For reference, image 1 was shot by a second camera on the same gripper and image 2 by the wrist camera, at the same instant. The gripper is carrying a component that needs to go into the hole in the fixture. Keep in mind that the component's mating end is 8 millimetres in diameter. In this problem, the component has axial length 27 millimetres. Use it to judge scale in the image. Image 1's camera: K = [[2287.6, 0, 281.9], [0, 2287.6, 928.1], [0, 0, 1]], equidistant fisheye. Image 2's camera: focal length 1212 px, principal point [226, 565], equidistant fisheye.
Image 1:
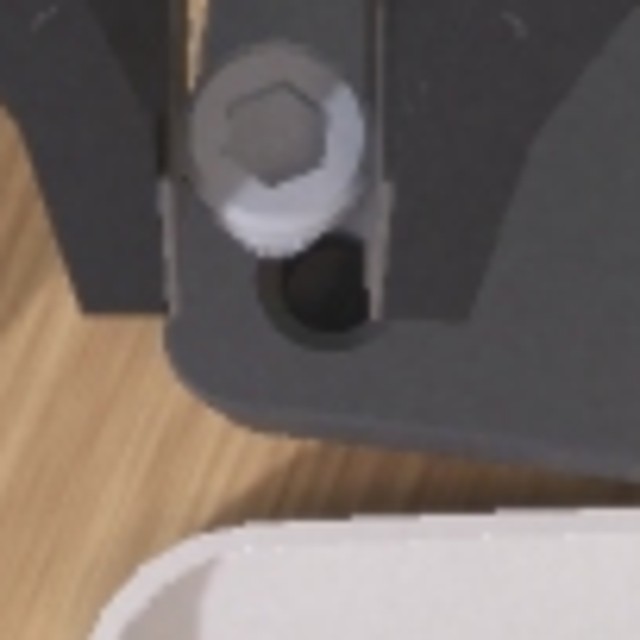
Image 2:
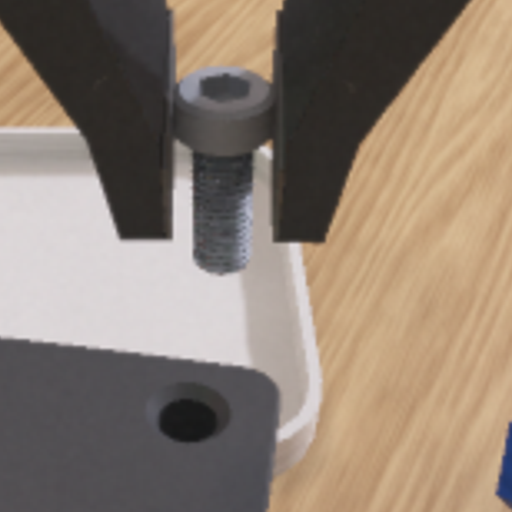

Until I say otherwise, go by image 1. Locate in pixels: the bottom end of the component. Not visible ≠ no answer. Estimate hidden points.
[276, 205]
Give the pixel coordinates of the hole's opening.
[331, 278]
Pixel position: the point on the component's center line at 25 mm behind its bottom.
[276, 140]
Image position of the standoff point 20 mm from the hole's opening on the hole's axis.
[322, 248]
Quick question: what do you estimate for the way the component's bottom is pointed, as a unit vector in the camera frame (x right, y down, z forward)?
[0.00, -0.15, 0.99]
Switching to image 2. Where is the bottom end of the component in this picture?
[221, 258]
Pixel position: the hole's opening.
[188, 412]
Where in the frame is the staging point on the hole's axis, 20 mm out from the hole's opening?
[195, 315]
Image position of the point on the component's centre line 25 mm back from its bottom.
[223, 102]
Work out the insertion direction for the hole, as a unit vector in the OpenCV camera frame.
[-0.07, 0.60, 0.80]
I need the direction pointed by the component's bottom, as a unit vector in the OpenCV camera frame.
[-0.01, 0.59, 0.81]
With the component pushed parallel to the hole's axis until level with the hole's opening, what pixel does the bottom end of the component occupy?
[207, 420]
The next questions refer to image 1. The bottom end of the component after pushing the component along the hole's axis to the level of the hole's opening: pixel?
[297, 259]
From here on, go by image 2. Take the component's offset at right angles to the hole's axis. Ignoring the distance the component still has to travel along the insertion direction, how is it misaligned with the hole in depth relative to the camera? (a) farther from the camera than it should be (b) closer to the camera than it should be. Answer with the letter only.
b
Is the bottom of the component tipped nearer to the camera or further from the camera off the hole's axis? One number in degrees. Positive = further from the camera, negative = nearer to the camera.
1
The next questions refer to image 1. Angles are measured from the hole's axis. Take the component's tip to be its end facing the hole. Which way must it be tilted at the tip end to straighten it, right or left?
right
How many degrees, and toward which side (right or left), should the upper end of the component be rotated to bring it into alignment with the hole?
3° to the left
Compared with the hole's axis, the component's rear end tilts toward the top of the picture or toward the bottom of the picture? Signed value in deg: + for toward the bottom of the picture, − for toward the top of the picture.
-1
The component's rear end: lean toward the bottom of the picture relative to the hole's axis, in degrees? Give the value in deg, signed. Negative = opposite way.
-1
